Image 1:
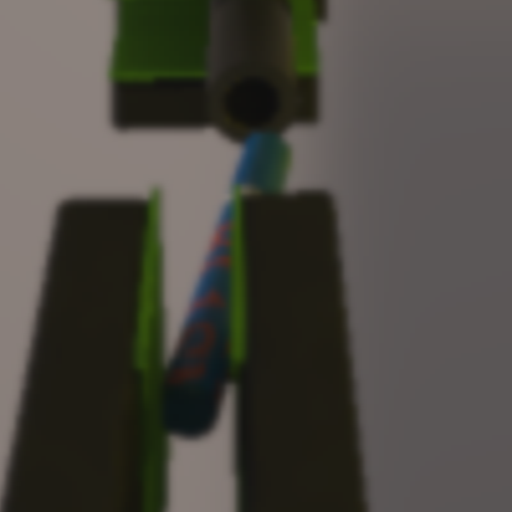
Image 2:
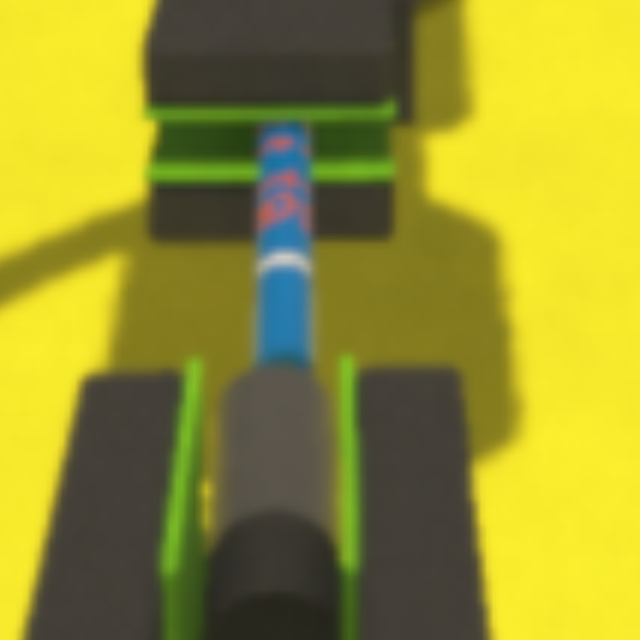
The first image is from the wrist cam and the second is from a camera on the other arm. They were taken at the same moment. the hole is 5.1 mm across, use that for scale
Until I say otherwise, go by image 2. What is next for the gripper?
Swing the gripped peg's rear end 10° away from the camera, pivoting on its tip. Shift the gripped peg 0.7 mm left and 1.4 mm towards the camera. Then guide it straight in.
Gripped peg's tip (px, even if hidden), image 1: (268, 152)
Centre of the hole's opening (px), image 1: (252, 104)
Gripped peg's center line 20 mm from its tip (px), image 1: (229, 278)
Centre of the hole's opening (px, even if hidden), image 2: (274, 419)
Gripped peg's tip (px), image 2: (283, 372)
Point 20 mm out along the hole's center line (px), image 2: (275, 278)
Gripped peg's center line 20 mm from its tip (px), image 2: (284, 208)
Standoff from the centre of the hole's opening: 8.3 mm
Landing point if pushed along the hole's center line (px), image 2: (284, 436)
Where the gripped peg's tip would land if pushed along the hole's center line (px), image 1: (267, 110)
